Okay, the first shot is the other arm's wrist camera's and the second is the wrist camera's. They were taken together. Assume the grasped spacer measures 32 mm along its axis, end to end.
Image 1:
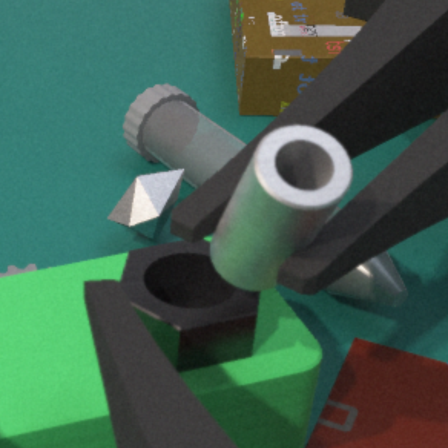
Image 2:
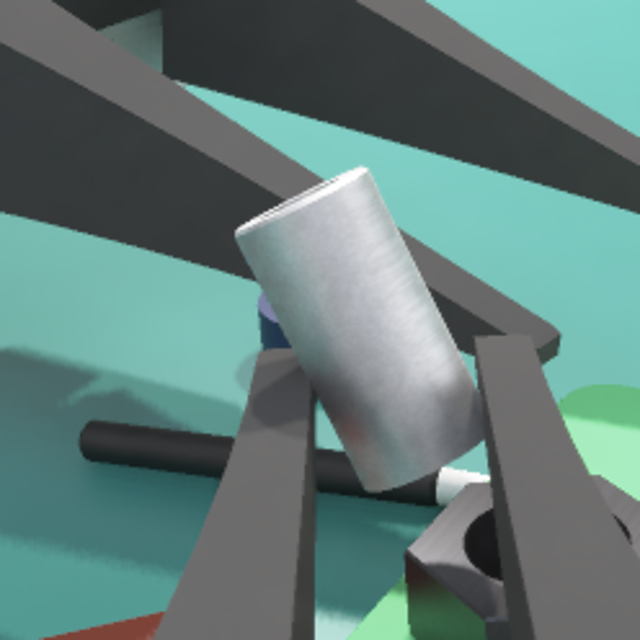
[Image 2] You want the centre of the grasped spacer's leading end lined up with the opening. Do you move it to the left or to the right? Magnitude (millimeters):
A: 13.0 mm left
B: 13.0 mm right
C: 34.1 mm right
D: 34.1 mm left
B
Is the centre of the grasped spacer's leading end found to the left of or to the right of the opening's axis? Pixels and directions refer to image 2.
left
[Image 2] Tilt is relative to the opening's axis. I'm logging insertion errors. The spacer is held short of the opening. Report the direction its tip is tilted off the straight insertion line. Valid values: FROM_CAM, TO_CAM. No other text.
TO_CAM
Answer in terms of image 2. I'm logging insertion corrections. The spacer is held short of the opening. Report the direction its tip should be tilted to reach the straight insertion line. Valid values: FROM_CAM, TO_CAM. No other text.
FROM_CAM
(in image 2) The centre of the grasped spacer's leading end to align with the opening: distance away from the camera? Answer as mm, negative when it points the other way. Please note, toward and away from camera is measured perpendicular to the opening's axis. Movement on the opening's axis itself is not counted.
+1.4
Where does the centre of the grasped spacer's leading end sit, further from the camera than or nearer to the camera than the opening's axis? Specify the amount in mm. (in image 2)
1.4 mm nearer
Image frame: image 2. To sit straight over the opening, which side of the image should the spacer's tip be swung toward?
Left
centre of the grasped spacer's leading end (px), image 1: [251, 252]
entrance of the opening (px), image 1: [190, 279]
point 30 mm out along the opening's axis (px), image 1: [201, 153]
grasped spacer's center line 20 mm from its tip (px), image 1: [282, 201]
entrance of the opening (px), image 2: [546, 540]
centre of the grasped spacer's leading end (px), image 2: [429, 455]
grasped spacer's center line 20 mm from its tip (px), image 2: [348, 296]
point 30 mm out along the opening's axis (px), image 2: [544, 305]
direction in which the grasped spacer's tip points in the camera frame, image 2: [0.44, 0.88, 0.18]
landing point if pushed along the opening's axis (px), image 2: [433, 550]
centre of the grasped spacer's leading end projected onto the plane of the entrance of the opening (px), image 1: [244, 304]
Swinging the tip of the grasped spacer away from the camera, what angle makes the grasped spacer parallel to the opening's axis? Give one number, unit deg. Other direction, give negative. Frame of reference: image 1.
-26
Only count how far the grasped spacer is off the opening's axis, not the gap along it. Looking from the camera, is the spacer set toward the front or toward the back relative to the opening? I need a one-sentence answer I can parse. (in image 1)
It is set toward the front.
